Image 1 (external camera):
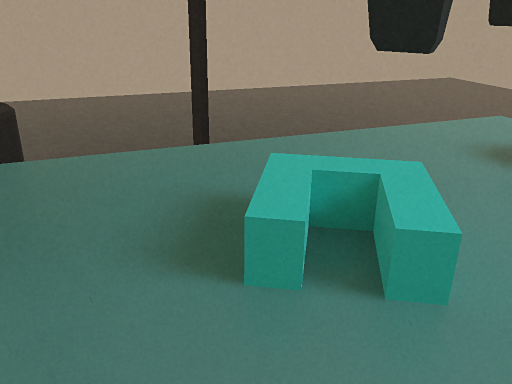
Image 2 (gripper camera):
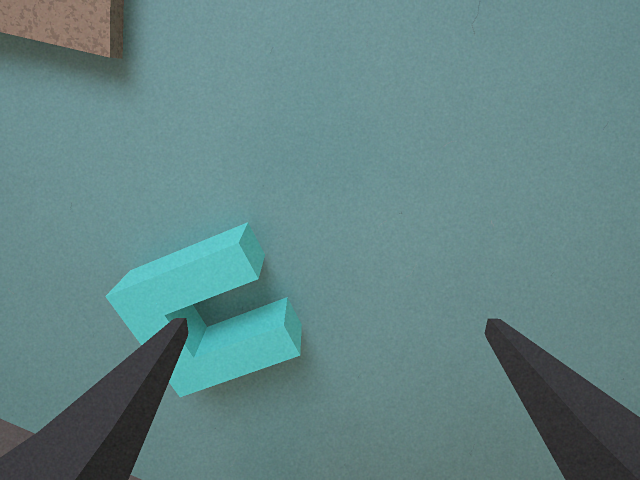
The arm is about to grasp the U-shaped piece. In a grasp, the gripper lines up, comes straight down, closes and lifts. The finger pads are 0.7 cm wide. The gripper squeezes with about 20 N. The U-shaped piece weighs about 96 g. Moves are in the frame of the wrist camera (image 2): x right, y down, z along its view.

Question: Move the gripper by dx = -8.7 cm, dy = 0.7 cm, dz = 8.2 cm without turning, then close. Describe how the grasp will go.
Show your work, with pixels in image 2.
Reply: Open fingertips: (77, 304) and (258, 304)
Their height above the table: 1.7 cm
Way in: clear.
The fingers overlap it by 1.1 cm from their tips.
Width at the pads: 2.5 cm
Once gripped, the pads press on it about 15° from head-on.
Weight: about 96 g
Center of mass: (206, 314), 2.5 cm horizontally from the middle of where it's gripped
The pads can hold that.
Answer: It's held firmly, and lifts cleanly.
